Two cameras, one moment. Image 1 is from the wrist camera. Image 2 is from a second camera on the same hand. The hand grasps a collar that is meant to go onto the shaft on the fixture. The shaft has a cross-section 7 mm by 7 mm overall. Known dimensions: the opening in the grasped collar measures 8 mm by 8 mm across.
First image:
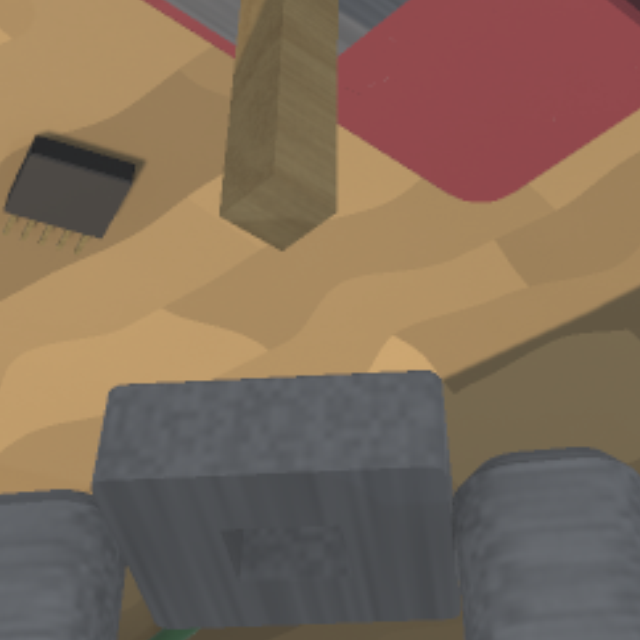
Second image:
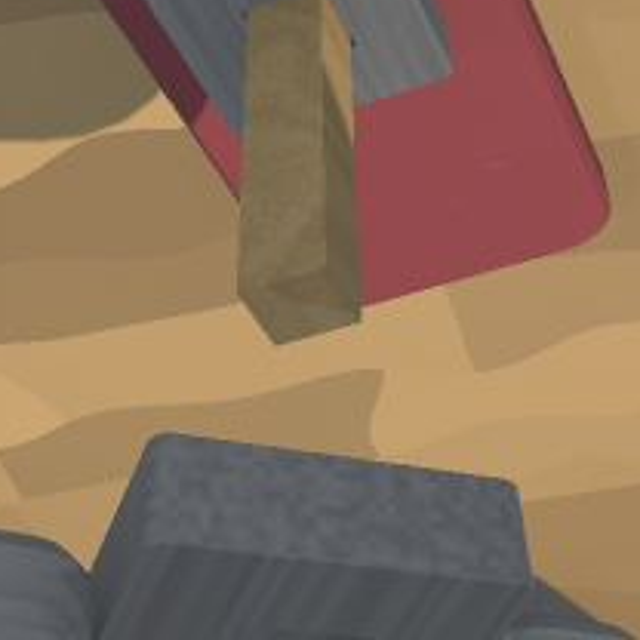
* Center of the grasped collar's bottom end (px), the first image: [293, 459]
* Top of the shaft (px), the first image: [278, 214]
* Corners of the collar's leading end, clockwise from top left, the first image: [105, 382], [440, 366], [456, 525], [170, 537]
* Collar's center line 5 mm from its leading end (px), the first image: [289, 531]
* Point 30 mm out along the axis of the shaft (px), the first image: [258, 589]
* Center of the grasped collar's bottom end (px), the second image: [284, 556]
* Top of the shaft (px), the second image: [300, 307]
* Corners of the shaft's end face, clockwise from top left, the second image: [236, 292], [325, 267], [361, 322], [275, 346]
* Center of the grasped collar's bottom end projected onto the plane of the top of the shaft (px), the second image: [286, 285]
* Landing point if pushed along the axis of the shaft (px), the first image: [301, 229]

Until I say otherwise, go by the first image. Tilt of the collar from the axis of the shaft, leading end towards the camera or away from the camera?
Towards

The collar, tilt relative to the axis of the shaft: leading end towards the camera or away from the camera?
Towards

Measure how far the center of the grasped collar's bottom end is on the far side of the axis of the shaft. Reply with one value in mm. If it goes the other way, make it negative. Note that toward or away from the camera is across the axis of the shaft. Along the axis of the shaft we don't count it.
1.8

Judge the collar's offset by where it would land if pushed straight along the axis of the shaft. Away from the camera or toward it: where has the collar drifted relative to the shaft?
Away from it

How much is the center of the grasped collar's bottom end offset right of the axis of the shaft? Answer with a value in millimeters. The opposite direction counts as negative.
2.0

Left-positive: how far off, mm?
-2.0 mm

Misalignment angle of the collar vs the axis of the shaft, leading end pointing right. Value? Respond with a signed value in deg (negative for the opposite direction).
1
